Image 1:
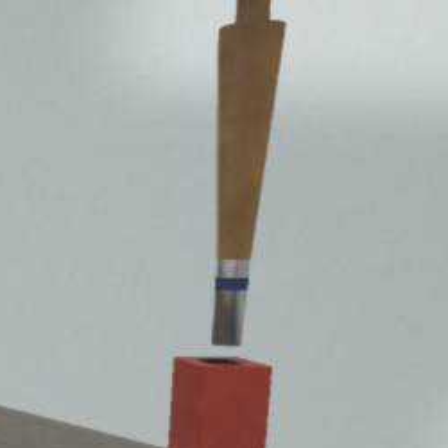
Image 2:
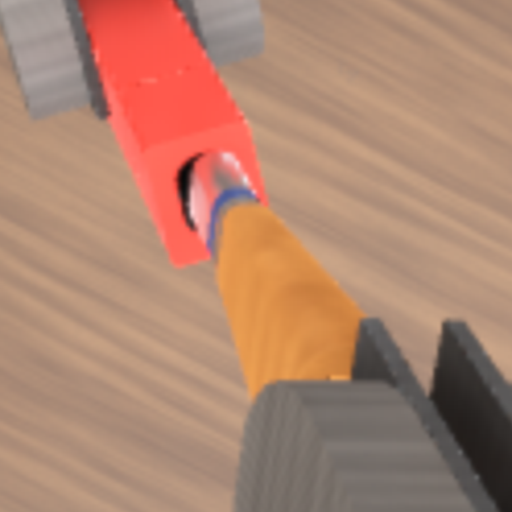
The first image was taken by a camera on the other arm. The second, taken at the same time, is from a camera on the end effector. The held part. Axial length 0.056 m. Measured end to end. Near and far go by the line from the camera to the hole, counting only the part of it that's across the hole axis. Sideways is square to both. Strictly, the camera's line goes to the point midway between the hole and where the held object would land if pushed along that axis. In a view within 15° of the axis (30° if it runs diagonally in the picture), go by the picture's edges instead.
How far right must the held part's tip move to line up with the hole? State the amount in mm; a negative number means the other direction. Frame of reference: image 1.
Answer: 0
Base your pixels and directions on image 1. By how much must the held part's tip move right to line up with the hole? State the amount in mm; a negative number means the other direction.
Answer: 0
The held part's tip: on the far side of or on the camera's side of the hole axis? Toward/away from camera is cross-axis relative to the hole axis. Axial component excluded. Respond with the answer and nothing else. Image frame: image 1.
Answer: Camera's side
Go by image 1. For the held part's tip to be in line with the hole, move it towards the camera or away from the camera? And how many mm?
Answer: Away, 2 mm
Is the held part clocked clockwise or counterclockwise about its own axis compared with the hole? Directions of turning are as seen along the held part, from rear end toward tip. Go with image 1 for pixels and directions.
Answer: Clockwise
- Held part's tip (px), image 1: (226, 344)
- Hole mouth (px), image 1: (220, 361)
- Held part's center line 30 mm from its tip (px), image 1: (251, 21)
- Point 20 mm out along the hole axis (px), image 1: (235, 156)
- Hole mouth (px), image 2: (209, 194)
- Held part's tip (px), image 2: (213, 186)
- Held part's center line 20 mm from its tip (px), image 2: (299, 351)
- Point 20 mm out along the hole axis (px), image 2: (293, 357)
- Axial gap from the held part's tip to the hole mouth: 2 mm
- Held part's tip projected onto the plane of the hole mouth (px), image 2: (206, 173)
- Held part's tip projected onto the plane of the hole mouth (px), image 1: (225, 363)
